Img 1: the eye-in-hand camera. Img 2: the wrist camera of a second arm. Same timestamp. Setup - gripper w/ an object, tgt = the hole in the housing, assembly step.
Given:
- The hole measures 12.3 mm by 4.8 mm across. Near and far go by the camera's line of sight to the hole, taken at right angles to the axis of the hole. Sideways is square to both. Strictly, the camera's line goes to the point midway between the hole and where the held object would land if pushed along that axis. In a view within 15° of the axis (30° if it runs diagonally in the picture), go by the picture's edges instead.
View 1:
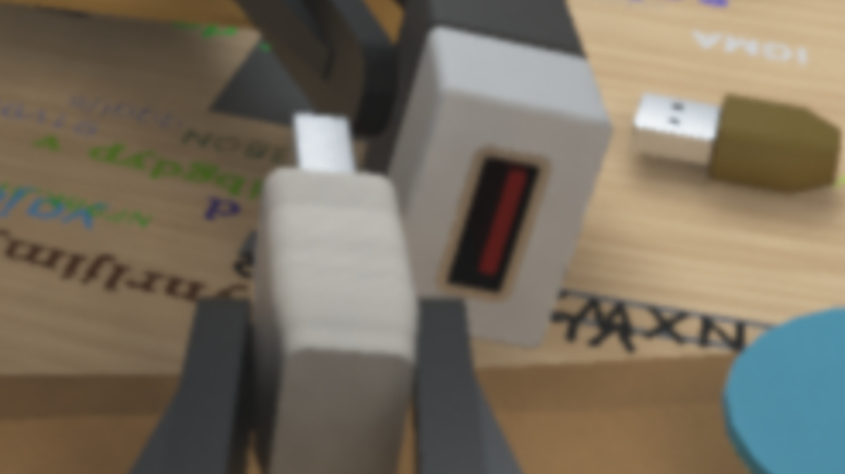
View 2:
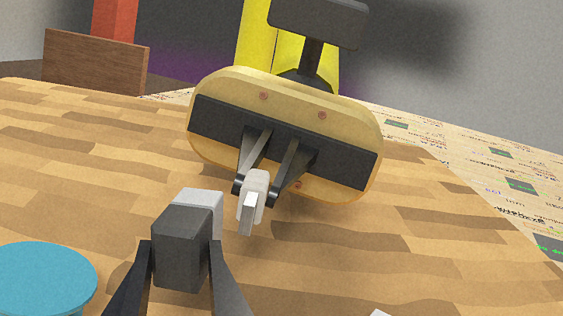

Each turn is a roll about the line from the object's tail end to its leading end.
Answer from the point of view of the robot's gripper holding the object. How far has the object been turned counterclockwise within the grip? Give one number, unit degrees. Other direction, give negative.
-7.7
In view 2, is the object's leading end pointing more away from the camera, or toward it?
Toward
